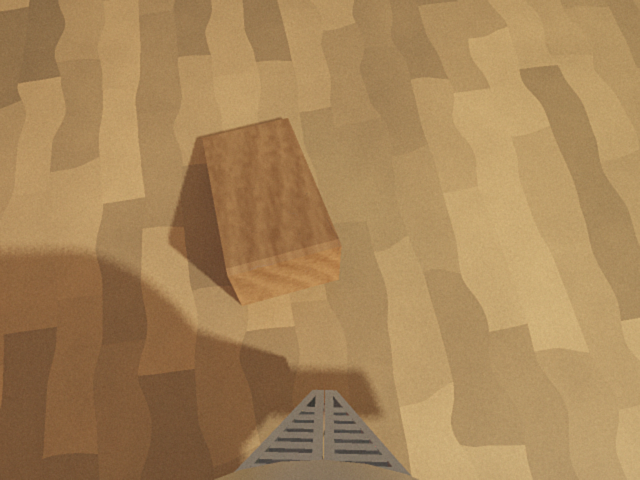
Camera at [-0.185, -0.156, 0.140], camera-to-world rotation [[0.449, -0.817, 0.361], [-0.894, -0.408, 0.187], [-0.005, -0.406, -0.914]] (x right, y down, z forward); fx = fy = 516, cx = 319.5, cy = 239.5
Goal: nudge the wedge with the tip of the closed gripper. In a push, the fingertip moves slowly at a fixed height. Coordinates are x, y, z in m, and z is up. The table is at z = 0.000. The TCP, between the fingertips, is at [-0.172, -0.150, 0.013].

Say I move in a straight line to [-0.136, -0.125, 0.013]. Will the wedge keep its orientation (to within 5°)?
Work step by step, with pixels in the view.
The push goes from [324, 400] to [302, 233].
In the view, it goes mostly up.
The center of mass is at [270, 215]. Projected to the push's height, it's at [269, 207].
The push's line passes right of the center of mass.
Pushing up, right of the center of mass, turns it counterclockwise.
Answer: No.
